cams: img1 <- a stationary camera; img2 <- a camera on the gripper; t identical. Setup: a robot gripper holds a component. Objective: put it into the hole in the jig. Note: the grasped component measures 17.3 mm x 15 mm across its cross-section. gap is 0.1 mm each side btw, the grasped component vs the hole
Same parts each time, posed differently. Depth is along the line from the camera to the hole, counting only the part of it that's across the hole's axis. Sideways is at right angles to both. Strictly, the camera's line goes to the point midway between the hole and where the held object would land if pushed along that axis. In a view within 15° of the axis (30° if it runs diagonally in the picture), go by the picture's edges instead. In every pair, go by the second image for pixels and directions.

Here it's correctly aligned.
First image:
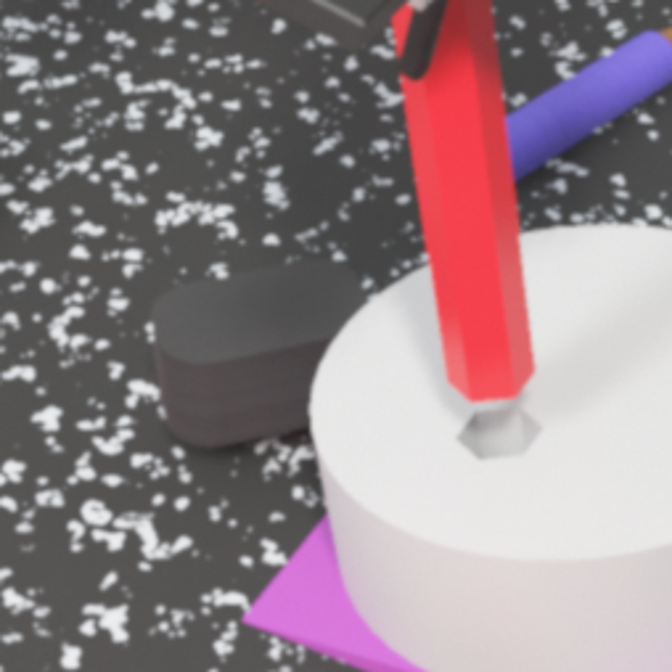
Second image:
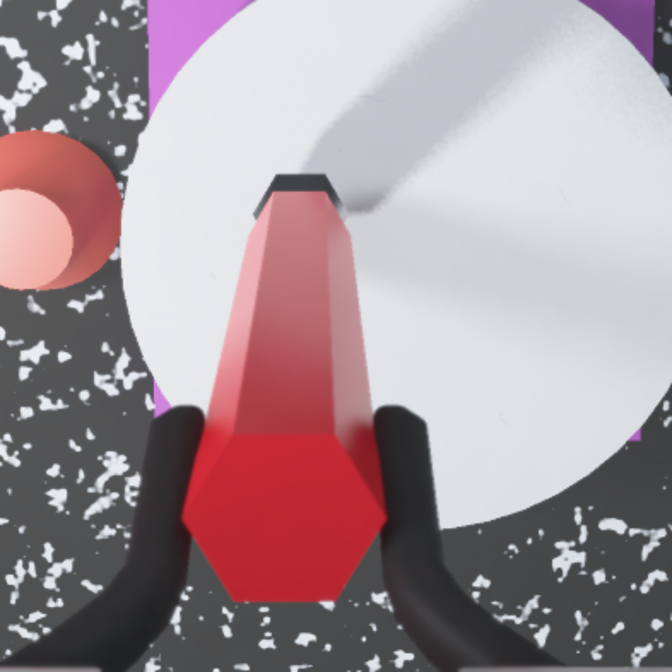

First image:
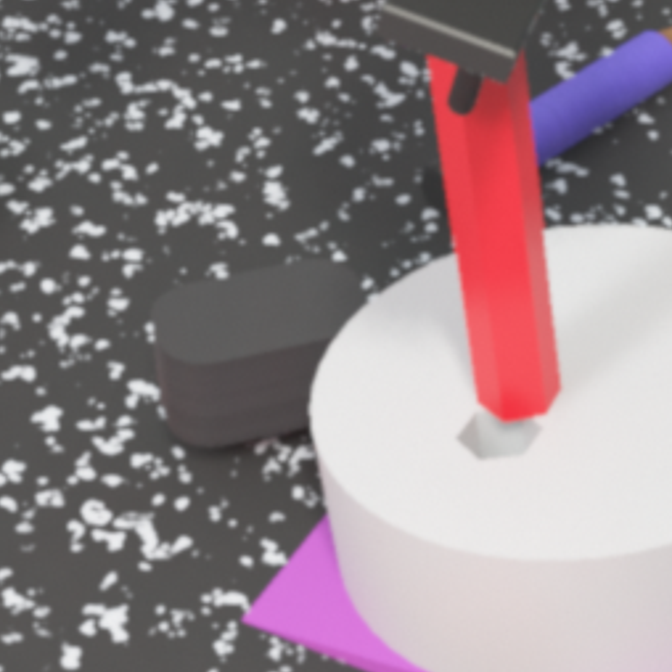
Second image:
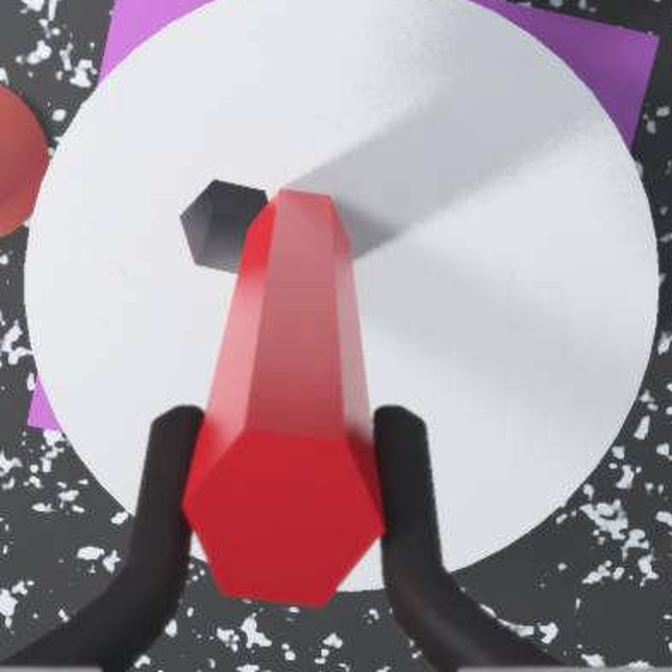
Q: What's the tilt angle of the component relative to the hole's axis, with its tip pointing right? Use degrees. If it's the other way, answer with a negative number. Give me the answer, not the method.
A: 0
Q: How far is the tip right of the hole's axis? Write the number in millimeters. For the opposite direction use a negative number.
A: 11.8
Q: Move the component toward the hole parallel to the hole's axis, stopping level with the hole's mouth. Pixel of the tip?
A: (299, 234)

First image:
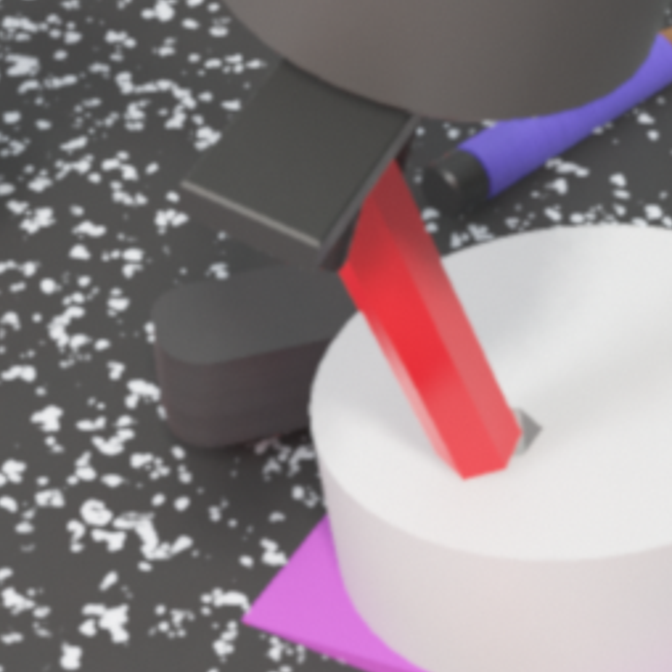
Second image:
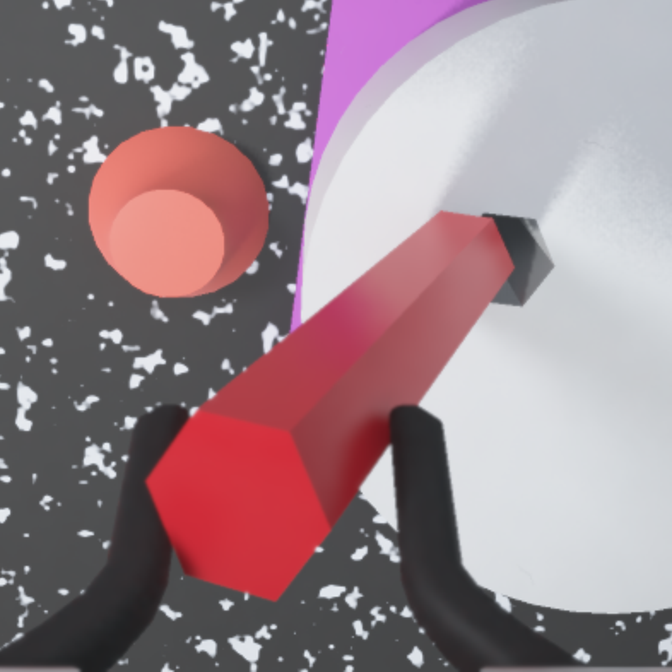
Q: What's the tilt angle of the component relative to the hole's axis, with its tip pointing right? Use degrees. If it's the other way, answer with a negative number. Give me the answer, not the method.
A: 16
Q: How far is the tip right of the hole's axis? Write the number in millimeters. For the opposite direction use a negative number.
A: -5.9
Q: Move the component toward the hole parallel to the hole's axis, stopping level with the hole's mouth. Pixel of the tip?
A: (459, 253)

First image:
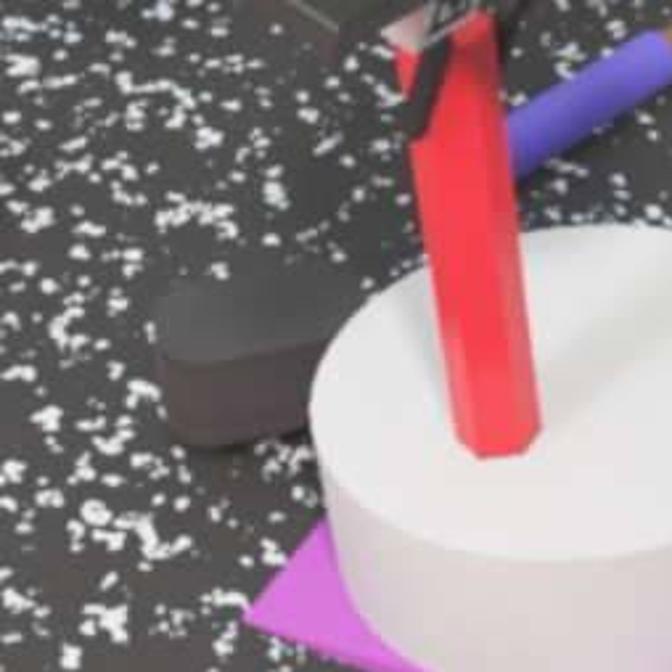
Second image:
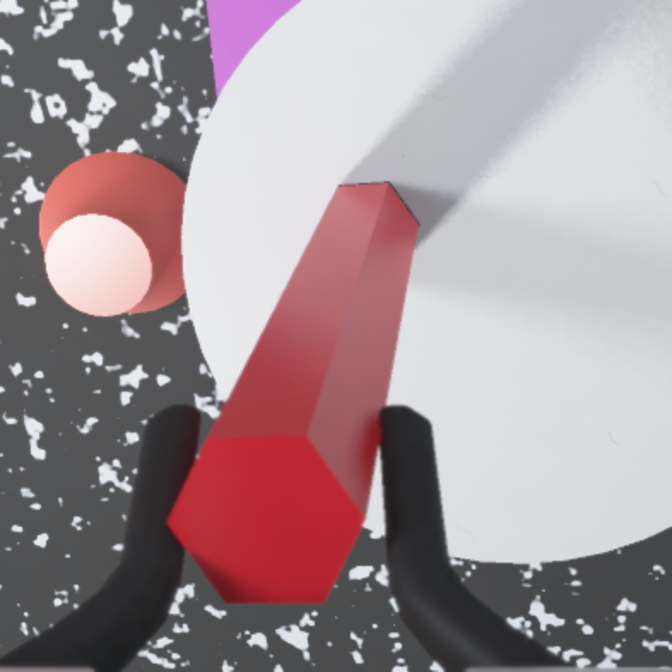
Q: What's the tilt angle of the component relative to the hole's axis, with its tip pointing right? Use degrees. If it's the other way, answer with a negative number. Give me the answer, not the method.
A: 0
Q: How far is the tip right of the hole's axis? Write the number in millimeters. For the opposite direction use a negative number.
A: -0.1
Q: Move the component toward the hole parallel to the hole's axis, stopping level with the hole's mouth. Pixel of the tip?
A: (367, 227)
